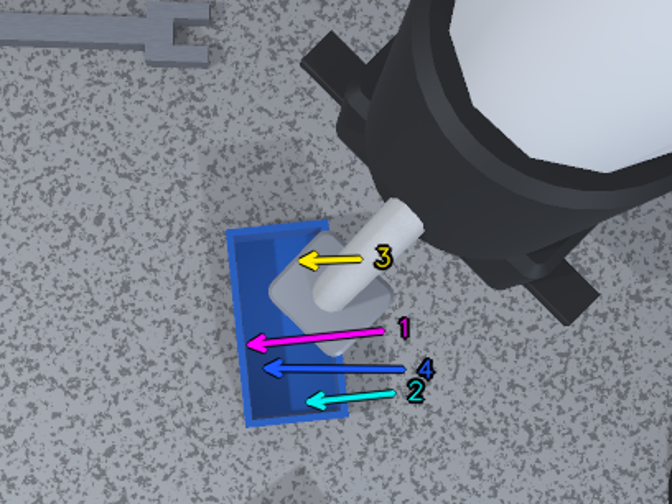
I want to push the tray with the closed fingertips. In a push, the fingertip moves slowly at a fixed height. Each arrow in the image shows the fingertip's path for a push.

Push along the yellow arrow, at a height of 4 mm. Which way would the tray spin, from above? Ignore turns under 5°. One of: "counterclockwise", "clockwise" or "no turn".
counterclockwise
